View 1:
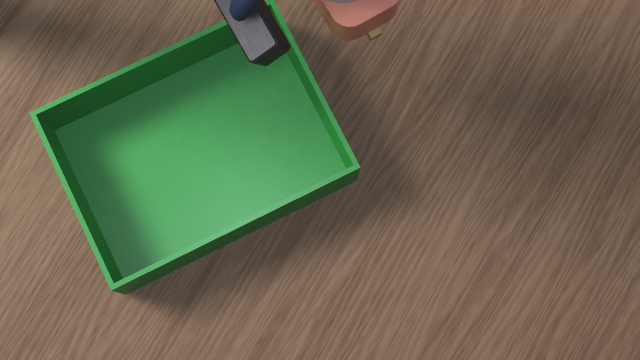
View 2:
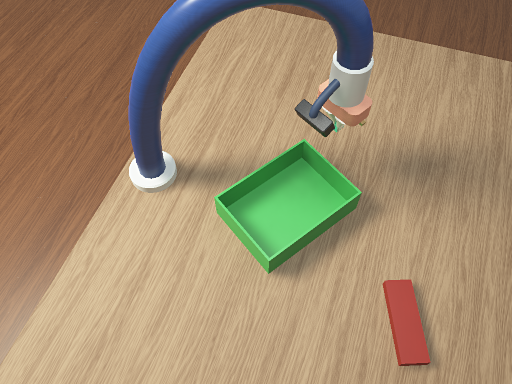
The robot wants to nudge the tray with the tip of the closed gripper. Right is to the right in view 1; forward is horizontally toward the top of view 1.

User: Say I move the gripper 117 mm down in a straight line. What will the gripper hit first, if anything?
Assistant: The table
